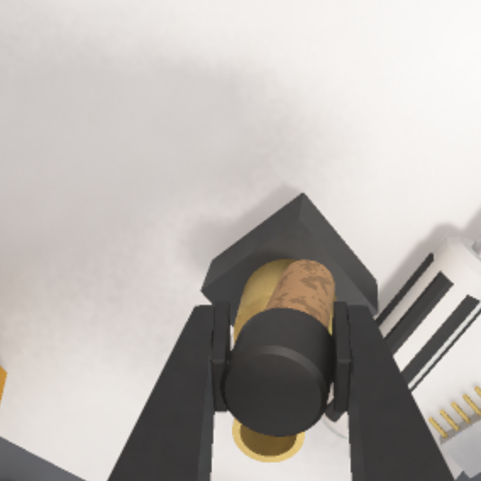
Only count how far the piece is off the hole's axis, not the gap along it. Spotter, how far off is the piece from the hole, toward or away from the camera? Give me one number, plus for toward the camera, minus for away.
+44.6 mm
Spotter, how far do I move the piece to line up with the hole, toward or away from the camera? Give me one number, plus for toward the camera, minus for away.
-44.6 mm
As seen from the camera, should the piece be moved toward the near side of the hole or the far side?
far
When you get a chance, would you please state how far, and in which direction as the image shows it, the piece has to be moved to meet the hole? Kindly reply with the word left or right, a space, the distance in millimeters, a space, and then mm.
left 3.8 mm
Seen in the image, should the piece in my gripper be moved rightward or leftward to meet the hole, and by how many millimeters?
Leftward, 3.8 mm
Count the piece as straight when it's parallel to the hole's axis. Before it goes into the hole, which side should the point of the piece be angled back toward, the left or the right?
It should be angled back toward the left.
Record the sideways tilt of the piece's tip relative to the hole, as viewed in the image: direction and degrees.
Right, 5°
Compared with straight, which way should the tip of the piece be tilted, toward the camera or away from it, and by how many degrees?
Away from the camera, 3°
